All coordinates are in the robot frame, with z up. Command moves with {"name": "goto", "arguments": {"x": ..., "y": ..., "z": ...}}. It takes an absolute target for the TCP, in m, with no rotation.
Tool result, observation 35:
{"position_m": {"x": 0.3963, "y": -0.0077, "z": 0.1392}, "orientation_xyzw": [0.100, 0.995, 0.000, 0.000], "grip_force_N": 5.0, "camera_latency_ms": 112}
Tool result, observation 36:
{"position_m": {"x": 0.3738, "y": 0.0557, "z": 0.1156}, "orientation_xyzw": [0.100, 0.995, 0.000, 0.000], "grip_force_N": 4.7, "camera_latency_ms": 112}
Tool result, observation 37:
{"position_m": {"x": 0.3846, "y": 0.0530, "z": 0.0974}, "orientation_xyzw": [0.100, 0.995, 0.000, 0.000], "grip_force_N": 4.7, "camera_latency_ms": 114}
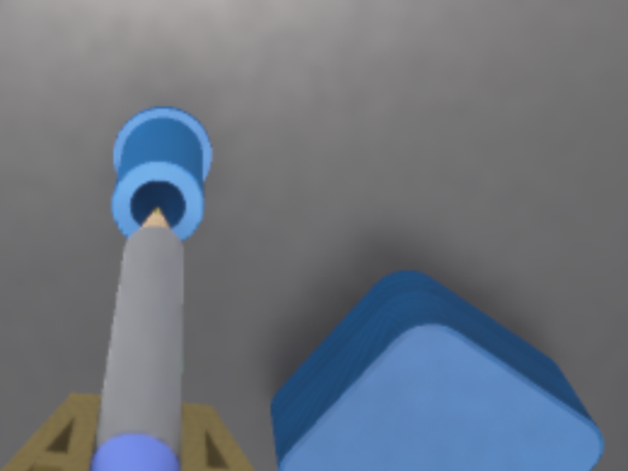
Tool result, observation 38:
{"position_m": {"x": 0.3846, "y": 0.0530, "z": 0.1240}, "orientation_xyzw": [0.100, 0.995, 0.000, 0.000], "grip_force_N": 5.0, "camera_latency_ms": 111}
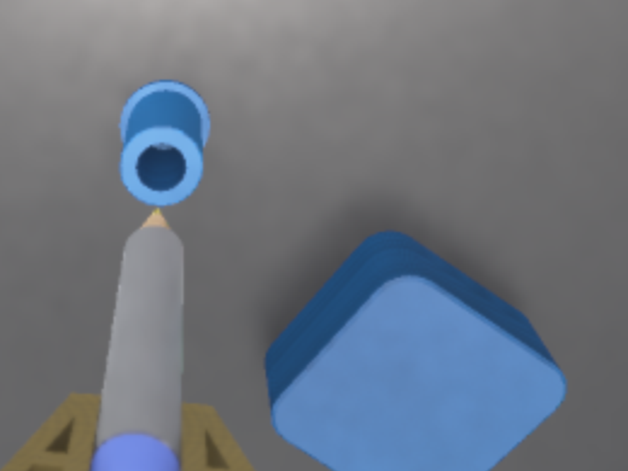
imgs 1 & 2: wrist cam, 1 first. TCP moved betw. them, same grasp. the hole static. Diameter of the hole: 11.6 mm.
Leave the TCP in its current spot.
{"name": "goto", "arguments": {"x": 0.3846, "y": 0.0530, "z": 0.1240}}
